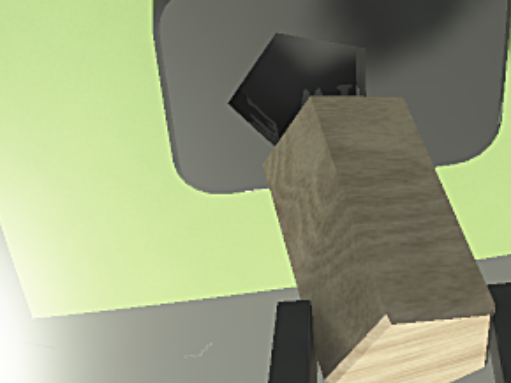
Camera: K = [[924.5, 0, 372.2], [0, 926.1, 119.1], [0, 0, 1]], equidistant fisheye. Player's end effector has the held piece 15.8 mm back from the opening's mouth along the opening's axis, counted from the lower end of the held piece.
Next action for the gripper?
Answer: Swing the held piece's back end 2.6° left and 10.5° toward the camera, pivoting on its tip. Turn it 4.5° clockwise, as seen from its back end. Move the held piece 4.5 mm left and 2.6 mm toward the camera. Then slide it straight in.
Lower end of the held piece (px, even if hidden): [340, 141]
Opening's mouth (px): [304, 94]
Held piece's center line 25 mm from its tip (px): [374, 237]
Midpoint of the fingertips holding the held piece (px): [400, 316]
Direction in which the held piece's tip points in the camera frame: [-0.27, -0.68, 0.68]
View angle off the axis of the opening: 33.7°
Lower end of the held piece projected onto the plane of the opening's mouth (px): [327, 98]
